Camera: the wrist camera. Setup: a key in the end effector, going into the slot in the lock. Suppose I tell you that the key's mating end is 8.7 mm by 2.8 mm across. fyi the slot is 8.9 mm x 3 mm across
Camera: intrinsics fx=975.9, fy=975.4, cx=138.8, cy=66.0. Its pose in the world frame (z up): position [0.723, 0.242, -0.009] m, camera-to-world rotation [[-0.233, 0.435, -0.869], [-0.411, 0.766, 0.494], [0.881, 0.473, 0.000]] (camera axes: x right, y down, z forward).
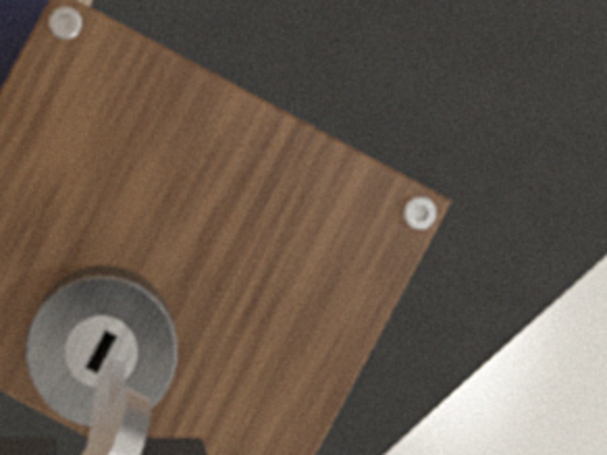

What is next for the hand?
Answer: Shift the key 2 mm left and 1 mm toward the camera. Then guide it straight in.
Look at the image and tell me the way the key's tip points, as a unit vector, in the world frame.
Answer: [-0.87, 0.49, 0.00]
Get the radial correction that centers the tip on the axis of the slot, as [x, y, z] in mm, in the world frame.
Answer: [0.1, 0.2, -2.0]
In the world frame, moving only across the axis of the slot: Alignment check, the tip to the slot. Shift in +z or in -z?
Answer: -z
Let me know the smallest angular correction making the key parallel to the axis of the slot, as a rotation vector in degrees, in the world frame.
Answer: [0, 0, 0]
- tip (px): (108, 375)
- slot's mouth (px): (101, 351)
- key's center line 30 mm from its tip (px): (102, 436)
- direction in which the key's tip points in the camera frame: [0.00, 0.00, 1.00]
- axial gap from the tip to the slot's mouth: 13 mm
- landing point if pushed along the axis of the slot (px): (110, 355)
